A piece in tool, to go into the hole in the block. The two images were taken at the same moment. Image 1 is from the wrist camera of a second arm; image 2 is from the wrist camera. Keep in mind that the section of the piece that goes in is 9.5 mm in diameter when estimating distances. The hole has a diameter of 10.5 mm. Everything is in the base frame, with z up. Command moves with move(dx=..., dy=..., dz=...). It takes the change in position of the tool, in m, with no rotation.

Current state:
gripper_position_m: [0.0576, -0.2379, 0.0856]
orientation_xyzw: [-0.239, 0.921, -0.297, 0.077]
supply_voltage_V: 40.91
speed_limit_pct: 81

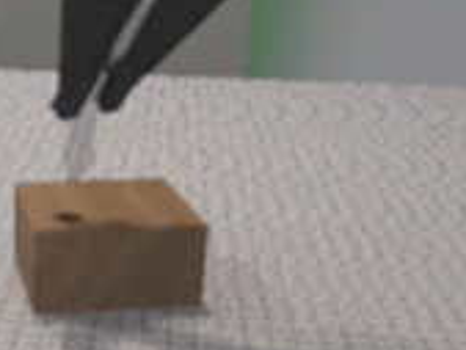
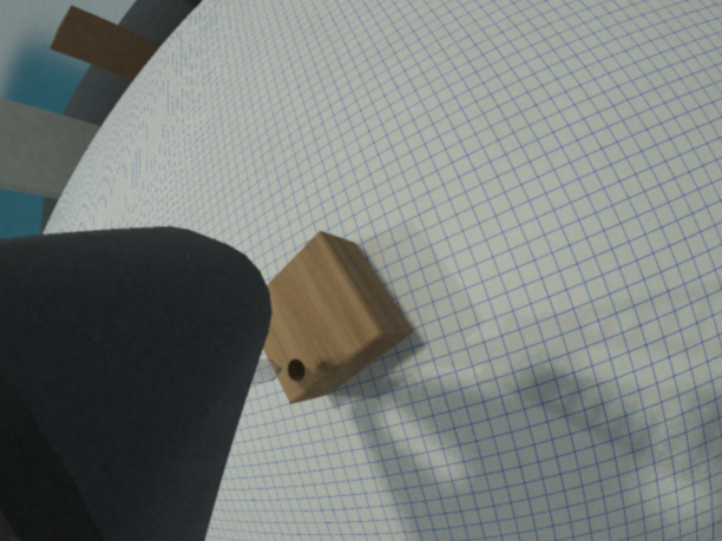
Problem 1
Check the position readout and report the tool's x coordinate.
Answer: 0.0576 m
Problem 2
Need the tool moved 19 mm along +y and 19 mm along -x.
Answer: move(dx=-0.0190, dy=0.0190, dz=0.0000)
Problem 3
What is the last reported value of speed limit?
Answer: 81%
